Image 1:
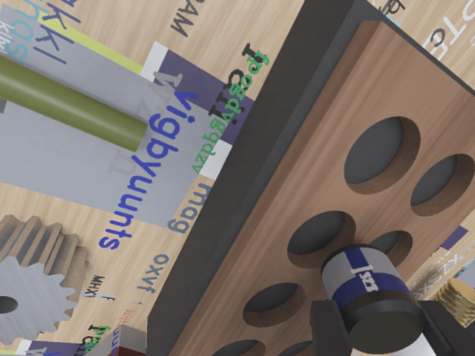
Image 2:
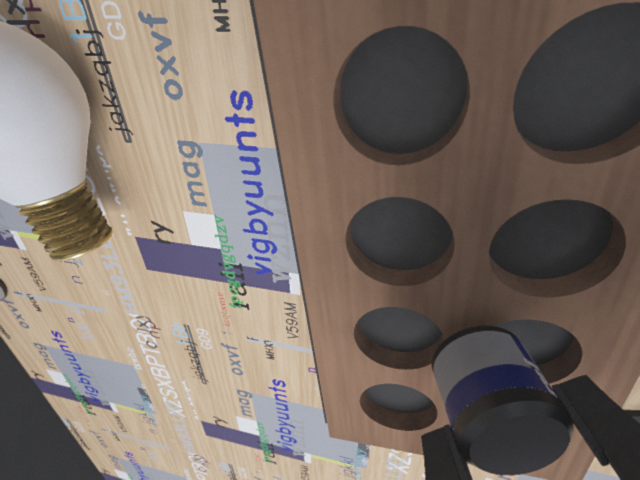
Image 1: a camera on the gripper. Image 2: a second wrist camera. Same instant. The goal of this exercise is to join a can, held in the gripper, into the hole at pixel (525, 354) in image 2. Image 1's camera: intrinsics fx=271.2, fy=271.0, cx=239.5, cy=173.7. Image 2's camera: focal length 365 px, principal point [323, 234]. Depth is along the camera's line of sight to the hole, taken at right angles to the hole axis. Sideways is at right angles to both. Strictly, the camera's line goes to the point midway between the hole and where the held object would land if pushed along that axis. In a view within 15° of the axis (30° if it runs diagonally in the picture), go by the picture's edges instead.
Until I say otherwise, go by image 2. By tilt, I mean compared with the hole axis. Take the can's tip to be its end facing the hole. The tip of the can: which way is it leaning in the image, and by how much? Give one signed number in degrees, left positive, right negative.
15°

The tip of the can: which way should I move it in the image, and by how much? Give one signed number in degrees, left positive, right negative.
-15°

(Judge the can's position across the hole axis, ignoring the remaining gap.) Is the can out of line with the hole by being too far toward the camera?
Yes

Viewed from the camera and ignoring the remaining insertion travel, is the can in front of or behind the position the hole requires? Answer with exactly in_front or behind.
in_front

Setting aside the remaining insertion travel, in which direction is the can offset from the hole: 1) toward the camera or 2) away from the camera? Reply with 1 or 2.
1

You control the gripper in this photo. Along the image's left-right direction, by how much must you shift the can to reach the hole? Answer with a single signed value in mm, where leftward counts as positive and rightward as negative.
-14 mm
